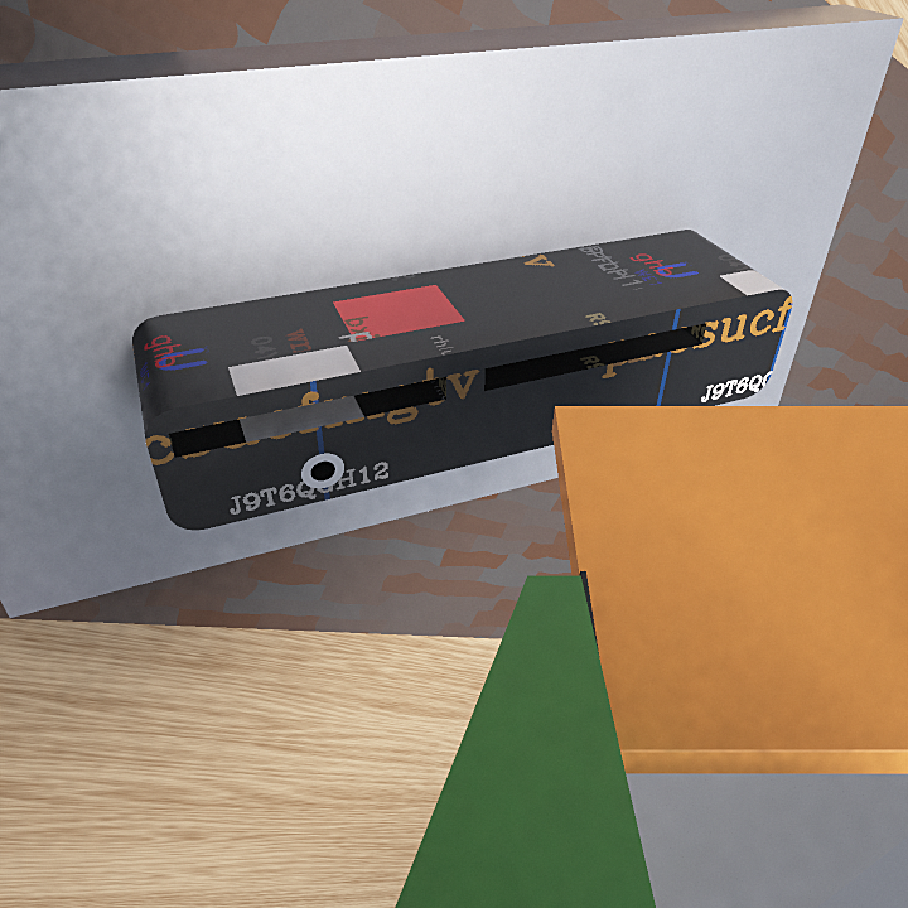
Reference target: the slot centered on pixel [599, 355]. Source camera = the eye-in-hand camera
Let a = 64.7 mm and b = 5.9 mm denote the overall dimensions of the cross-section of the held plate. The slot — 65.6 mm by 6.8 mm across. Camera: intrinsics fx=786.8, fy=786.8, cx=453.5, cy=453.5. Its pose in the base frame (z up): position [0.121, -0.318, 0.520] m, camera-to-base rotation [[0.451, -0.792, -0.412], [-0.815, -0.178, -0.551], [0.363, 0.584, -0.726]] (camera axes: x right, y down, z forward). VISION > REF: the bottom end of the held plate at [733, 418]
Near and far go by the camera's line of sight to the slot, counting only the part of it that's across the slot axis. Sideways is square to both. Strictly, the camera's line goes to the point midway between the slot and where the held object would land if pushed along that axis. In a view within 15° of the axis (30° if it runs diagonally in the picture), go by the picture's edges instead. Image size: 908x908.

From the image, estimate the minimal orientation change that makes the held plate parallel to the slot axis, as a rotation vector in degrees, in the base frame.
[16, 14, 0]
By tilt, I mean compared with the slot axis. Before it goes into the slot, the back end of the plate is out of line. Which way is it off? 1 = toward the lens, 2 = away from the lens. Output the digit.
1
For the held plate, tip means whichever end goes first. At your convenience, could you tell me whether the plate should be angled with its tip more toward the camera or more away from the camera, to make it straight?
Toward
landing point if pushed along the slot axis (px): [568, 271]
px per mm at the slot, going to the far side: 2.7
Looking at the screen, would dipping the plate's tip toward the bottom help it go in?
Yes
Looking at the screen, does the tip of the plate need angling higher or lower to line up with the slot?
Lower
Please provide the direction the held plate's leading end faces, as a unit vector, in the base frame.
[0.24, -0.28, -0.93]
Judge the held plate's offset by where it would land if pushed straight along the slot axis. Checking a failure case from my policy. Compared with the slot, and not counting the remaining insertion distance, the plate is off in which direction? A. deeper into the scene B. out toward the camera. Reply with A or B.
B
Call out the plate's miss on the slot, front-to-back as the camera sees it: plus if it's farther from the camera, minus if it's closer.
-26.8 mm
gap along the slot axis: 63.1 mm
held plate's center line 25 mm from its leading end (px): [774, 522]
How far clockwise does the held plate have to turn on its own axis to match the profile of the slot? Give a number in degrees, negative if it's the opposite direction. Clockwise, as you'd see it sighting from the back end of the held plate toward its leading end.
1
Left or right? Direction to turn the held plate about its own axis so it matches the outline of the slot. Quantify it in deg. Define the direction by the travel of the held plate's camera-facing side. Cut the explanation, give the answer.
right, 1°
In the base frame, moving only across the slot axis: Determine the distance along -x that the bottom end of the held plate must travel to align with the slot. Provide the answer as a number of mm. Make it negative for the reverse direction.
17.0
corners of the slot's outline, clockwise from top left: [485, 368], [707, 322], [702, 344], [484, 391]
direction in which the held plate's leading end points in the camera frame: [0.00, -0.68, 0.73]
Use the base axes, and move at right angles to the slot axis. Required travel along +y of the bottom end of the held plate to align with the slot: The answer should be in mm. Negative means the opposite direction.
-22.9
